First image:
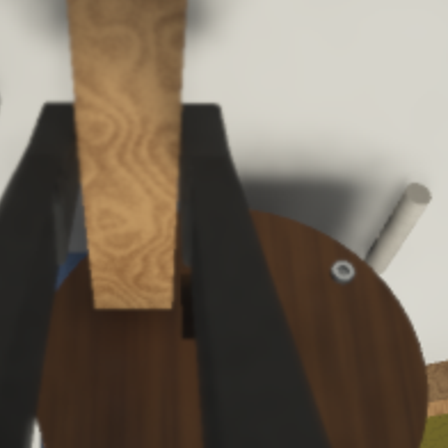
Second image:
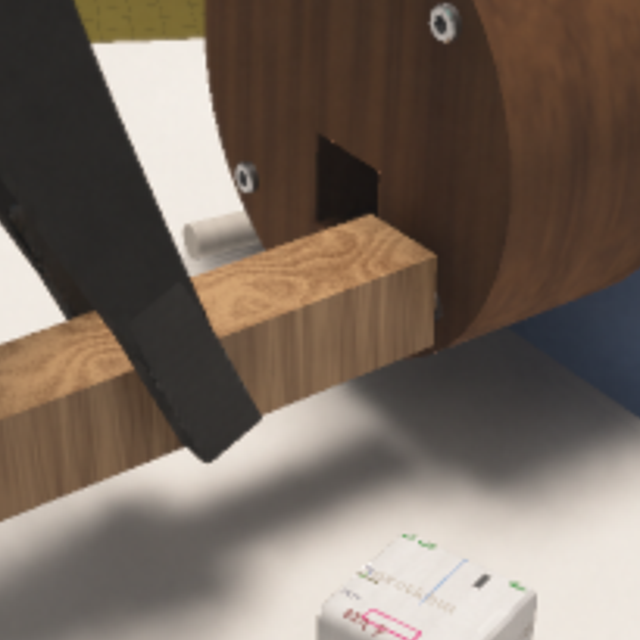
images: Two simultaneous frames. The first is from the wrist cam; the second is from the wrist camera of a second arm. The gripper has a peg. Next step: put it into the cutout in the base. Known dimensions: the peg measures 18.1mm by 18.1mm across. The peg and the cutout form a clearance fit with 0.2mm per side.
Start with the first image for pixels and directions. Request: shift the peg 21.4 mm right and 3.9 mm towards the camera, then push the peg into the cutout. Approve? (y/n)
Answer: Yes. It's already straight, so go ahead.
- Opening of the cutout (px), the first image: (219, 305)
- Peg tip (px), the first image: (134, 276)
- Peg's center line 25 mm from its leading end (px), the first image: (132, 214)
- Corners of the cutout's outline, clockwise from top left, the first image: (180, 272), (254, 273), (259, 338), (181, 338)
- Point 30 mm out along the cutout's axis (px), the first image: (233, 235)
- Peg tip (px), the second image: (402, 279)
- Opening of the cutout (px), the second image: (345, 198)
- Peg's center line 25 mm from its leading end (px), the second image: (284, 324)
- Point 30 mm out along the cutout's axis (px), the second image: (204, 240)
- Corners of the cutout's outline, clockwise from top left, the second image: (317, 134), (377, 172), (373, 264), (315, 222)
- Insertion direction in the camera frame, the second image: [0.78, -0.24, 0.58]
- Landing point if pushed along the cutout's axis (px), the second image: (413, 275)
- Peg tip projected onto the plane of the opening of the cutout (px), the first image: (133, 281)
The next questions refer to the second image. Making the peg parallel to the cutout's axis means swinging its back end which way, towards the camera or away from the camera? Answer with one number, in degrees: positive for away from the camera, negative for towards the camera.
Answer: 1
